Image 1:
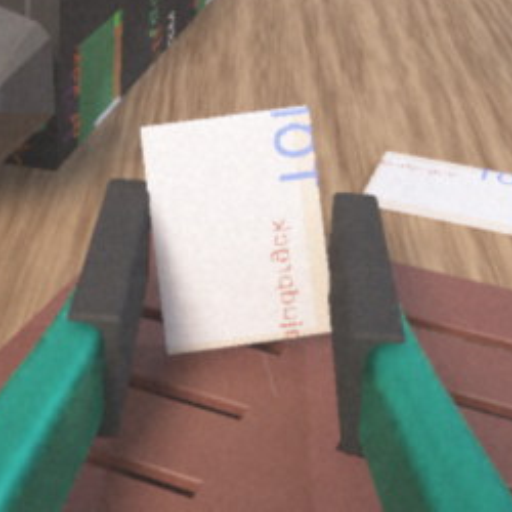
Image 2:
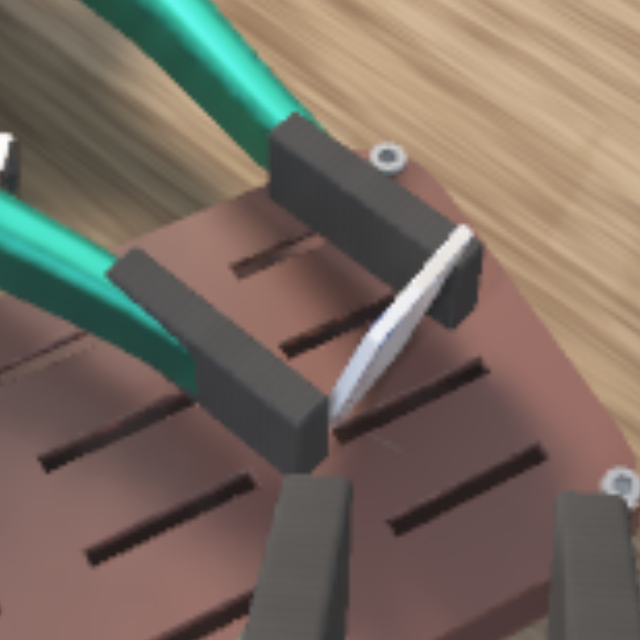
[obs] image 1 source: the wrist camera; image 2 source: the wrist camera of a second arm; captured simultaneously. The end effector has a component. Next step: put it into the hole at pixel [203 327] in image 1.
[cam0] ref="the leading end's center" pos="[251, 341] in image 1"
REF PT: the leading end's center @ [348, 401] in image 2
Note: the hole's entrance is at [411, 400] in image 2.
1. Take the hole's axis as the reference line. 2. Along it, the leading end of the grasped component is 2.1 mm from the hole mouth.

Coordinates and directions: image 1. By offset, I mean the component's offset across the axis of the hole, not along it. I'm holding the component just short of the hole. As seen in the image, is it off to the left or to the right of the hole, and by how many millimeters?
To the right, 7.1 mm
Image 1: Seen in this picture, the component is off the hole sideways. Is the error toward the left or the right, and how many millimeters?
Toward the right, 7.1 mm
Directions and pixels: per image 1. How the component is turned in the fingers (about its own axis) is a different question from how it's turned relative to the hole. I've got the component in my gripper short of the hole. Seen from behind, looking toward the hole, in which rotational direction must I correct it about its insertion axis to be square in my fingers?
Clockwise
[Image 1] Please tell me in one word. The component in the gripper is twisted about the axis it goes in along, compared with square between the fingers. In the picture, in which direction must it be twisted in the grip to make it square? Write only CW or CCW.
CW
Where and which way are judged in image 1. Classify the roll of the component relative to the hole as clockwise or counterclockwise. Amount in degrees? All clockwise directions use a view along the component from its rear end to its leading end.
26° counterclockwise
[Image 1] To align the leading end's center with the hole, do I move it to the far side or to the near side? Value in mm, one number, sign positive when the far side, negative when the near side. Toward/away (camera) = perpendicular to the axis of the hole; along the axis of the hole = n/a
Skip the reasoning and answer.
5.9
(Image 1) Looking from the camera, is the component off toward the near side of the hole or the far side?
Near side
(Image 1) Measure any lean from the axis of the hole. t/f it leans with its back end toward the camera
false
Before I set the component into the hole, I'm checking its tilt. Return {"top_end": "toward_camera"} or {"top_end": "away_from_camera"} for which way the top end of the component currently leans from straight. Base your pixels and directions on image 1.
{"top_end": "away_from_camera"}
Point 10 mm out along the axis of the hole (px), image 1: [205, 265]
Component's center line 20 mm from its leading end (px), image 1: [234, 201]
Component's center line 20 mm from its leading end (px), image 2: [393, 329]
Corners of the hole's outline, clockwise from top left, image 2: [331, 429], [479, 357], [489, 371], [340, 444]
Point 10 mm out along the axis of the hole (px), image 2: [415, 363]
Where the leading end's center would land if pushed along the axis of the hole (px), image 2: [348, 408]
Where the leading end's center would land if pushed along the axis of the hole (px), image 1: [250, 354]
